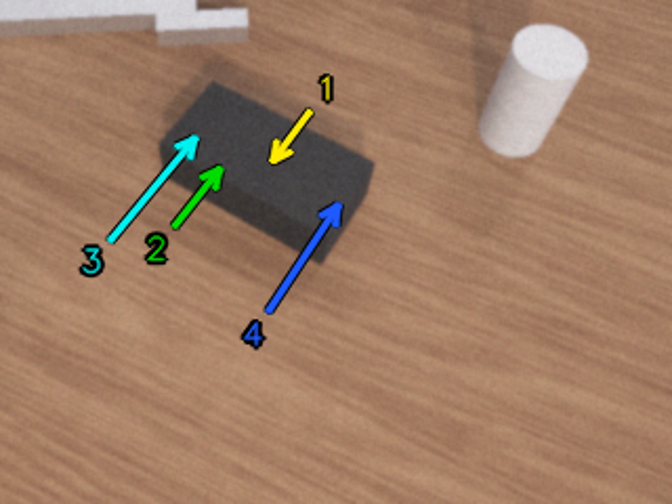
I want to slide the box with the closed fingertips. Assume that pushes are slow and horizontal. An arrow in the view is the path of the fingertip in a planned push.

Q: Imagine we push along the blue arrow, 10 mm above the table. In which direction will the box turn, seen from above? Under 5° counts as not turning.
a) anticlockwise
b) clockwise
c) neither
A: a
